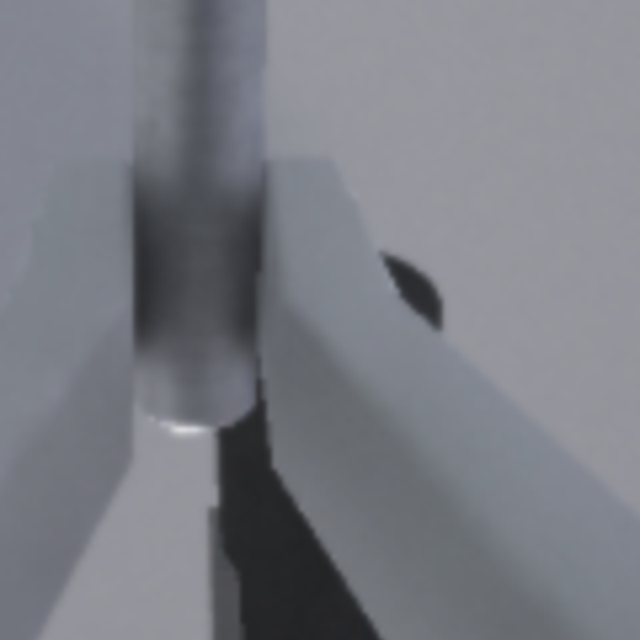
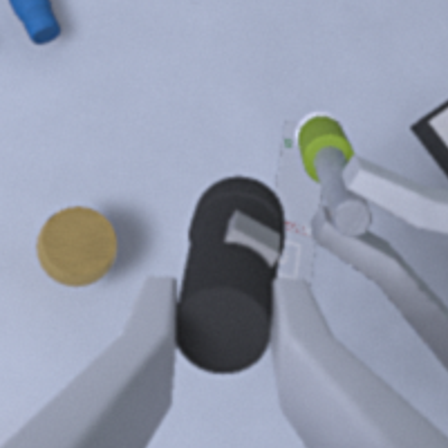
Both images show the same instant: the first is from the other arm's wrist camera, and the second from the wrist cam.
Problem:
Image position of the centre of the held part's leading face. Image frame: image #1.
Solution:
(322, 296)
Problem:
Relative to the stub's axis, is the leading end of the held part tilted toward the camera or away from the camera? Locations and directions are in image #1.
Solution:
toward
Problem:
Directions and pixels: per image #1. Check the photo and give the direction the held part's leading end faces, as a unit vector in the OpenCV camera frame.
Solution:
[-0.02, -0.92, -0.38]
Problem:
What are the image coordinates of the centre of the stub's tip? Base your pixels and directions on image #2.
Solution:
(352, 219)
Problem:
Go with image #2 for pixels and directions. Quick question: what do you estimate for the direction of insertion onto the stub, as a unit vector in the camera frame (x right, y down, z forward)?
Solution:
[0.02, -0.36, 0.93]
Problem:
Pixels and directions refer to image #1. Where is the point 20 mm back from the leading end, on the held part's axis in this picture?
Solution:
(318, 485)
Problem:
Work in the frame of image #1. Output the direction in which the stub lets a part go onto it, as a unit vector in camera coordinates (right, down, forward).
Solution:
[0.00, -0.94, -0.34]
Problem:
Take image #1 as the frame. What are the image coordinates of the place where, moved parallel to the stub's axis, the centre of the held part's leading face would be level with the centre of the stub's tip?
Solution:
(323, 262)
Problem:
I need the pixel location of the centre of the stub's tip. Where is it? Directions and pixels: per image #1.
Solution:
(195, 402)
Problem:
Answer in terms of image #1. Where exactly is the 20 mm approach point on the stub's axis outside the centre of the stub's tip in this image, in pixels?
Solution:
(192, 624)
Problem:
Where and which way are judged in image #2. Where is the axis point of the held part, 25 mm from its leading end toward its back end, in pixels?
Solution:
(232, 262)
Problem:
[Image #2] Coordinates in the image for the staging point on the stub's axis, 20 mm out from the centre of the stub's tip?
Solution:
(365, 253)
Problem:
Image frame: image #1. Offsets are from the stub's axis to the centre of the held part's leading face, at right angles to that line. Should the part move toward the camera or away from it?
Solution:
toward
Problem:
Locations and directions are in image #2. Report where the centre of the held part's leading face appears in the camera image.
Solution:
(239, 219)
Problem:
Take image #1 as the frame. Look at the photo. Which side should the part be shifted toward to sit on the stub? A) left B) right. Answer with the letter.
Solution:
A
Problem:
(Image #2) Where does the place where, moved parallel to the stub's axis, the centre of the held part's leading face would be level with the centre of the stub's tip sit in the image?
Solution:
(239, 214)
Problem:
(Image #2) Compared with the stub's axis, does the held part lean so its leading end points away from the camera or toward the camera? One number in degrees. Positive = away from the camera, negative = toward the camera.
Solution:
0.8
